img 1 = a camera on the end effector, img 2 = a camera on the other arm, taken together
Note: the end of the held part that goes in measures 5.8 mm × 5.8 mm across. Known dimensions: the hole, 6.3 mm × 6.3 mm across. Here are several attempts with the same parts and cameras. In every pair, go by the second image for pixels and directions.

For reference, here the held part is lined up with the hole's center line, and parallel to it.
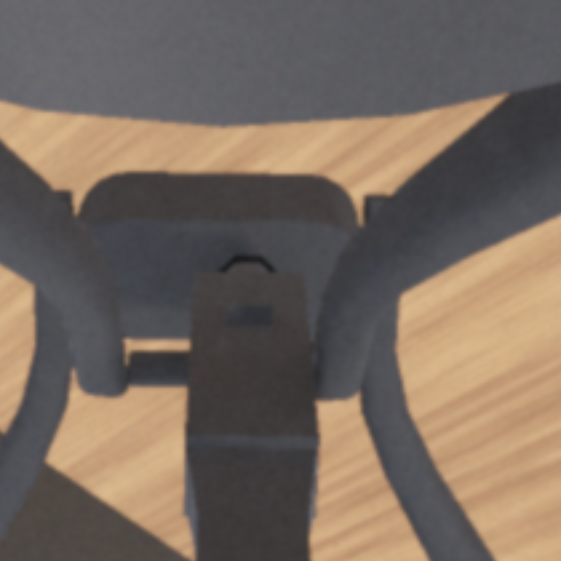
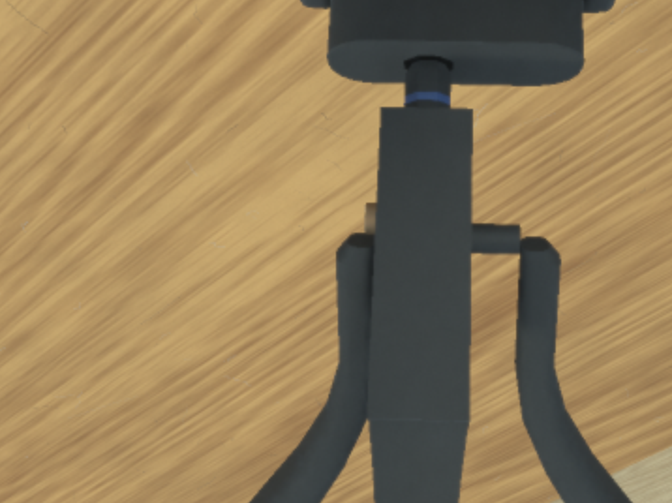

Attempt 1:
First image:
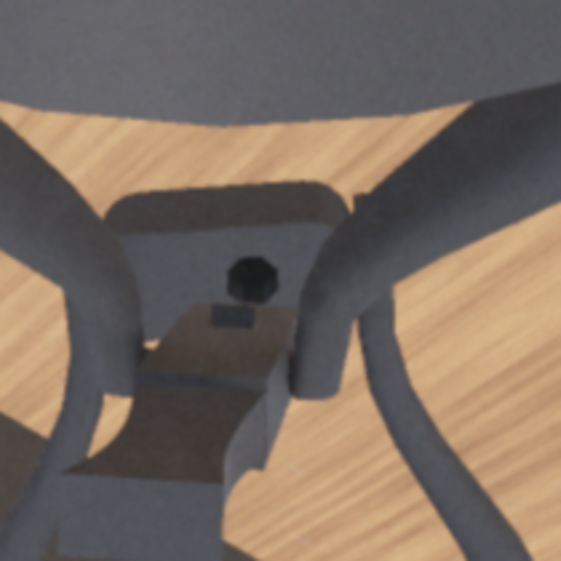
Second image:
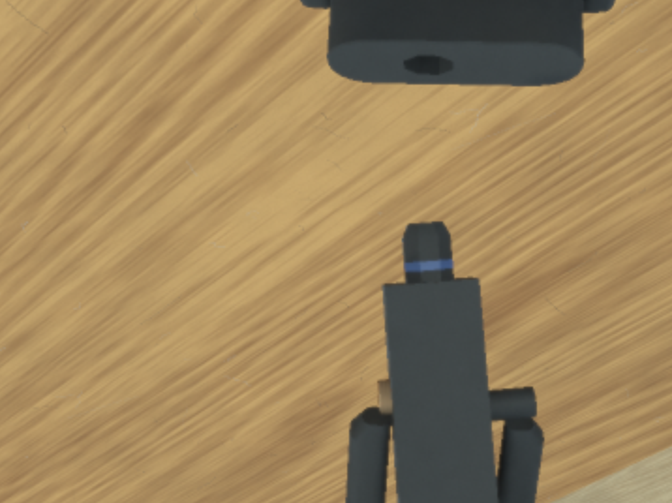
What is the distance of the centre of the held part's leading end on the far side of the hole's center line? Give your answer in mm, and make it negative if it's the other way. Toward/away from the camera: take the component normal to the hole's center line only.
2.2
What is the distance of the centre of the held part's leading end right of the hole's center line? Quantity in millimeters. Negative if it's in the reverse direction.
0.1
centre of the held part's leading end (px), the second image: (425, 222)

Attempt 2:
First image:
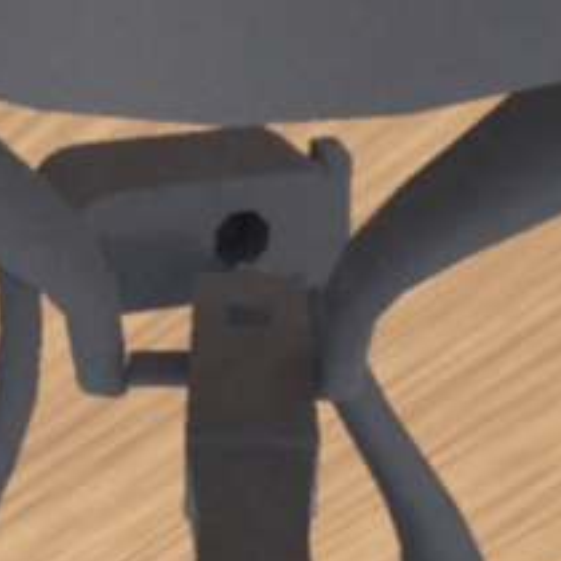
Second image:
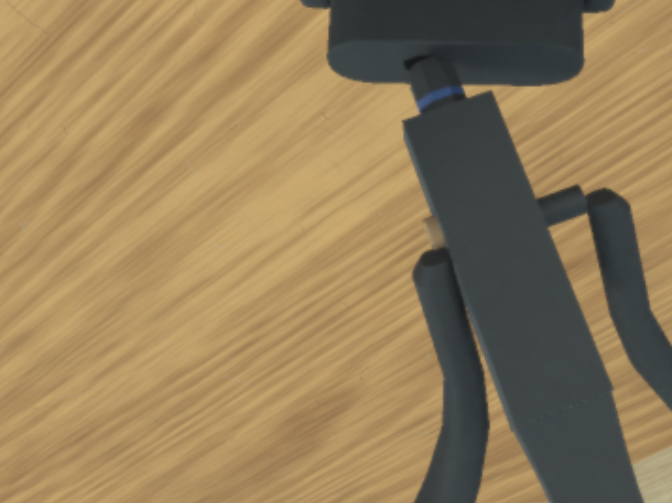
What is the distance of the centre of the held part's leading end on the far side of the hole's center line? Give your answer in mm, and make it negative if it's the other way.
-4.3
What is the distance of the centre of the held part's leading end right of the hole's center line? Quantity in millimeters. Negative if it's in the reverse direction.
-0.2
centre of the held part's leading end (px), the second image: (427, 64)

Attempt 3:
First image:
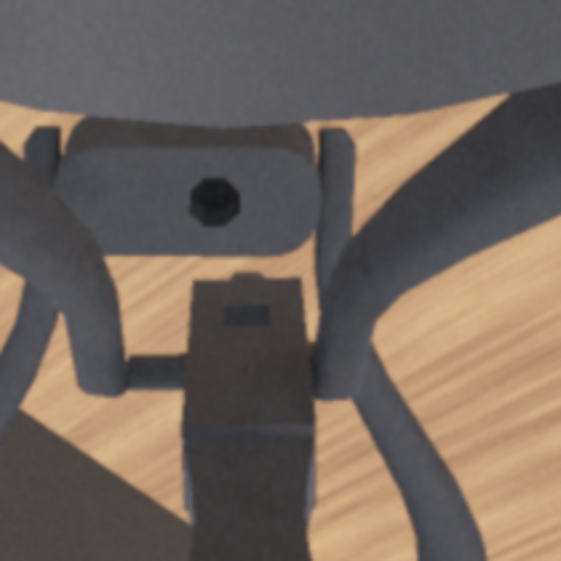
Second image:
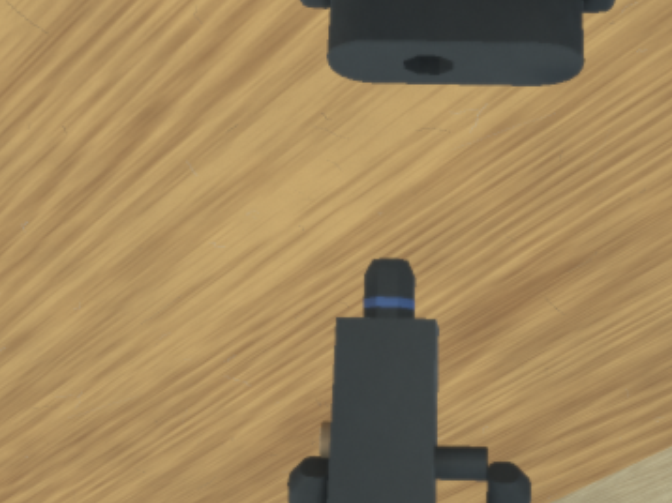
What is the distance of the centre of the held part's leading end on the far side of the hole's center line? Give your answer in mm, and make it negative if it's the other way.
-0.8
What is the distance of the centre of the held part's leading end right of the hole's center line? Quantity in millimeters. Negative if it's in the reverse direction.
-3.9
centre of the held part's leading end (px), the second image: (390, 261)

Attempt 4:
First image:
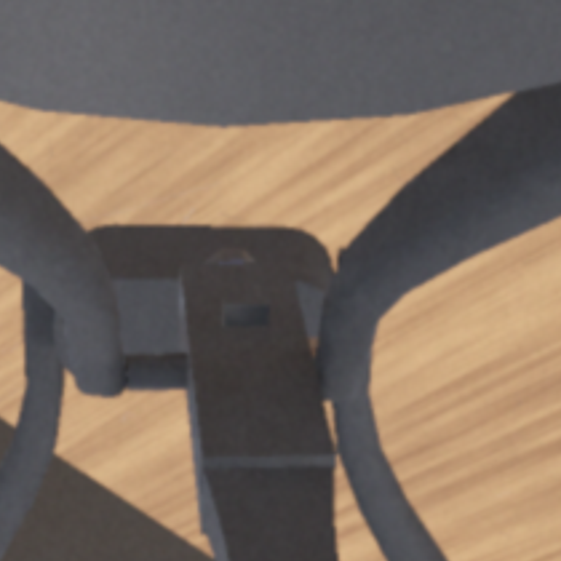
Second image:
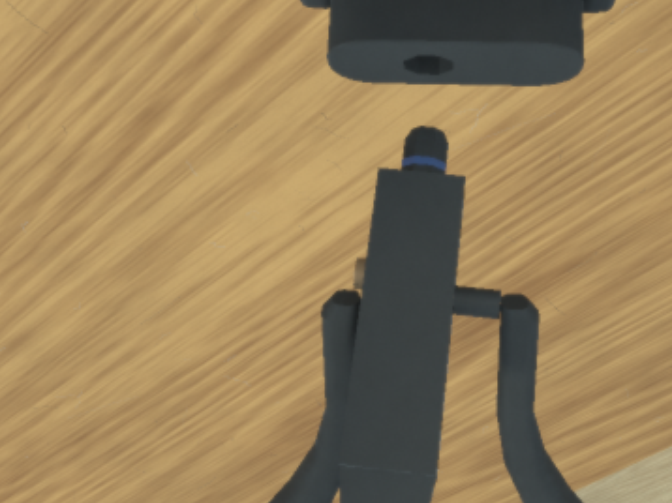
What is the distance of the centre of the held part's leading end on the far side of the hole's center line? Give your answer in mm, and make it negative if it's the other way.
10.7
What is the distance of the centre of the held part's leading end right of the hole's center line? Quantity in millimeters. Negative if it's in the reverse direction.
0.2
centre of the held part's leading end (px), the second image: (428, 132)

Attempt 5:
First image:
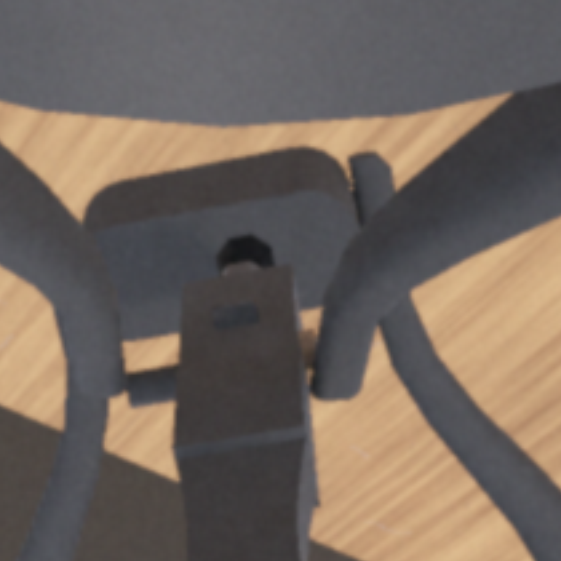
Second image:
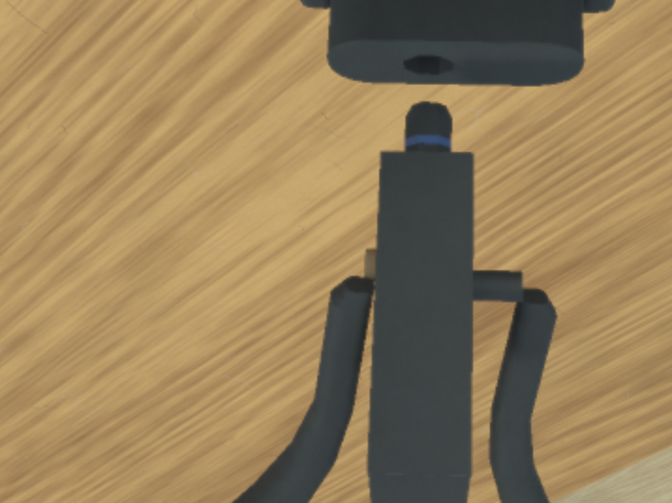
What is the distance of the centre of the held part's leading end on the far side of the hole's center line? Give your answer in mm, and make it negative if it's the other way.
0.0
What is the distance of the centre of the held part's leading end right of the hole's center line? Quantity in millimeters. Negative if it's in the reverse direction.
0.2
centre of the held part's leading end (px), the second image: (429, 107)
